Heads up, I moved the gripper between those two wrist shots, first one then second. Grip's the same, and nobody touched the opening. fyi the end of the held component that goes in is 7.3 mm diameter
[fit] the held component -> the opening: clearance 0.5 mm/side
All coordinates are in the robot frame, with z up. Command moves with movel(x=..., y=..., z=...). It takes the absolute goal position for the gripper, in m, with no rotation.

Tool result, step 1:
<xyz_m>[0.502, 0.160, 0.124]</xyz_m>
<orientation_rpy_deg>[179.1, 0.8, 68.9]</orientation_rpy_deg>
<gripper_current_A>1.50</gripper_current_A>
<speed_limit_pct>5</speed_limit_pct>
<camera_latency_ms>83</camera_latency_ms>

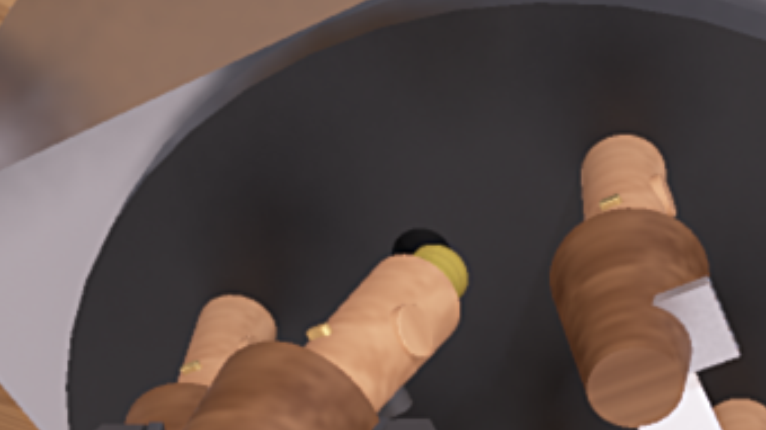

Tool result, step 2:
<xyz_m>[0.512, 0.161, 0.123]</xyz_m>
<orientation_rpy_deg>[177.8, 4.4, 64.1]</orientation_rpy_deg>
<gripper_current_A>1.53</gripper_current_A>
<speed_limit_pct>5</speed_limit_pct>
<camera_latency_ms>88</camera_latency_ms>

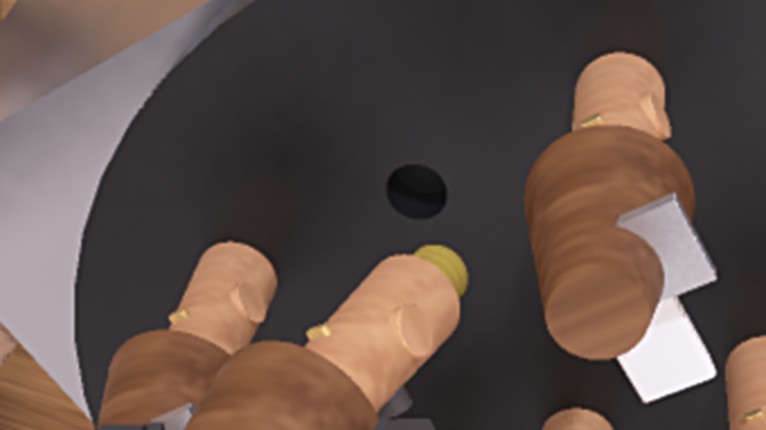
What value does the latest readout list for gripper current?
1.53 A
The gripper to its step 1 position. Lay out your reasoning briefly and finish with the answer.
Now at [0.512, 0.161, 0.123]
Move by [-0.010, -0.001, 0.001]
x: 0.512 - 0.010 = 0.502
y: 0.161 - 0.001 = 0.160
z: 0.123 + 0.001 = 0.124
Final answer: movel(x=0.502, y=0.160, z=0.124)
